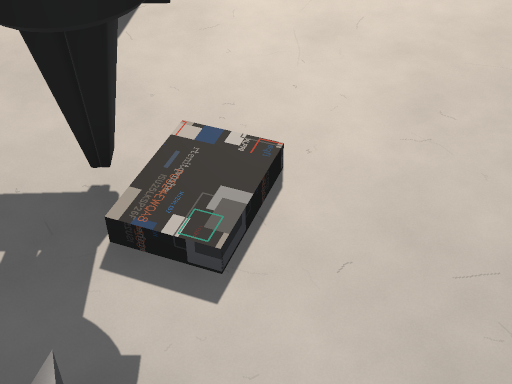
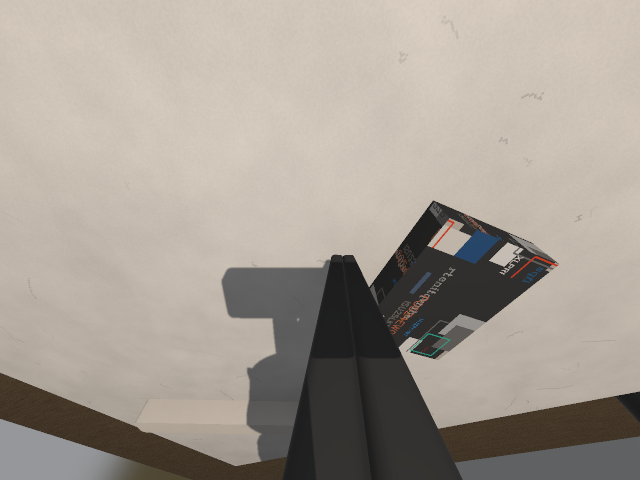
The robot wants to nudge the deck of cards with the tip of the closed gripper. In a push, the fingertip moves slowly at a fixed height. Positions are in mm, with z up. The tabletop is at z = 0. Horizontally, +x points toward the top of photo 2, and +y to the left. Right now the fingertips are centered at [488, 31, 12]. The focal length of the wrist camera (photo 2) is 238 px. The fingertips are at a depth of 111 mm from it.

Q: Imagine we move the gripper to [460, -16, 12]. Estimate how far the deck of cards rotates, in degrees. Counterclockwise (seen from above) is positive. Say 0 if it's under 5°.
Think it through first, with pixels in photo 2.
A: The push goes from [341, 266] to [426, 308].
In photo 2, it goes mostly right.
The center of mass is at [436, 293]. Projected to the push's height, it's at [439, 299].
The push's line passes below the center of mass.
Pushing right, below the center of mass, turns it counterclockwise.
Answer: 25
